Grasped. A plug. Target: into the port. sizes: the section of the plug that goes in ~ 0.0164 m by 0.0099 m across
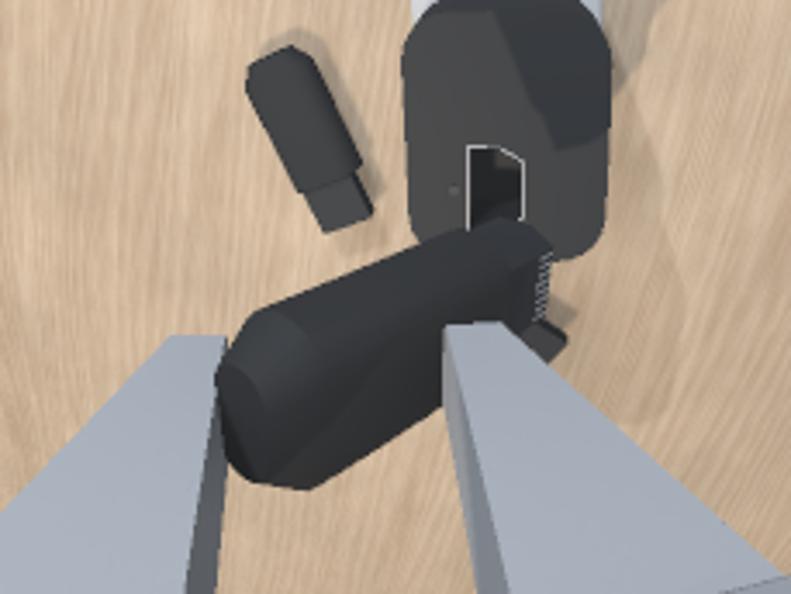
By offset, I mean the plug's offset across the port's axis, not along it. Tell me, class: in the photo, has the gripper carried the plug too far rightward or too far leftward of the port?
It has carried it too far rightward.
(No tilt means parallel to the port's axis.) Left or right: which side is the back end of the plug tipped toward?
Left
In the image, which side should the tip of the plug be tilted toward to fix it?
Left
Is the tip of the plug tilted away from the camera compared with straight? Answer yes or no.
yes
